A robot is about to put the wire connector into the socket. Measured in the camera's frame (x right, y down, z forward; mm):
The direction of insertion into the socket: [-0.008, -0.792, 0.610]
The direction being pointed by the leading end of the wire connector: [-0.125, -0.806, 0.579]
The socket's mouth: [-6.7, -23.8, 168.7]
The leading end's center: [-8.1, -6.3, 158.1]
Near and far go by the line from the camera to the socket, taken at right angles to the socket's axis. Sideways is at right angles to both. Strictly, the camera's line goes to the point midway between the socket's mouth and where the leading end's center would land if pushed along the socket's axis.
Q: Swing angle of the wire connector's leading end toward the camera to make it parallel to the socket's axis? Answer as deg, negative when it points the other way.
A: -1.6
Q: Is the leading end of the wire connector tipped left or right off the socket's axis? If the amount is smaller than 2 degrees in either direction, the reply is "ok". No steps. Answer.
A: left
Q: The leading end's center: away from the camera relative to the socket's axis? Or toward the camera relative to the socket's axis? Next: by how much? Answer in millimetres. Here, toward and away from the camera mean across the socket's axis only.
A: away, 2.4 mm
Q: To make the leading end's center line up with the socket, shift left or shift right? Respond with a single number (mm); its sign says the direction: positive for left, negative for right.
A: -1.4
